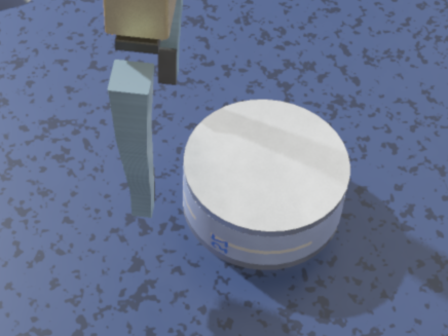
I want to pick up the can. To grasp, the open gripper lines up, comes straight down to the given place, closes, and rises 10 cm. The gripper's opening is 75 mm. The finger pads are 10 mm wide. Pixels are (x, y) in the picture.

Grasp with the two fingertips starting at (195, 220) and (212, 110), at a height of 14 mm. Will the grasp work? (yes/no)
no
